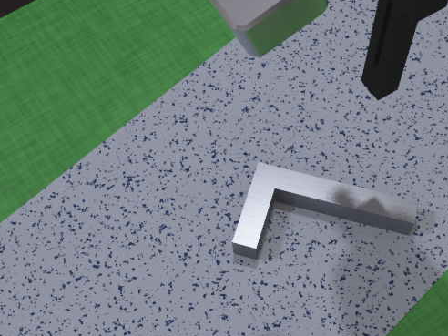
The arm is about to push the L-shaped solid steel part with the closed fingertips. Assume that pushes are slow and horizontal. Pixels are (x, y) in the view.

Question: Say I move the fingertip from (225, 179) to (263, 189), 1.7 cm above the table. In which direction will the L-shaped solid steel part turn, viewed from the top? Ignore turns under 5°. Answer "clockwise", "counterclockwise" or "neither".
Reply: neither
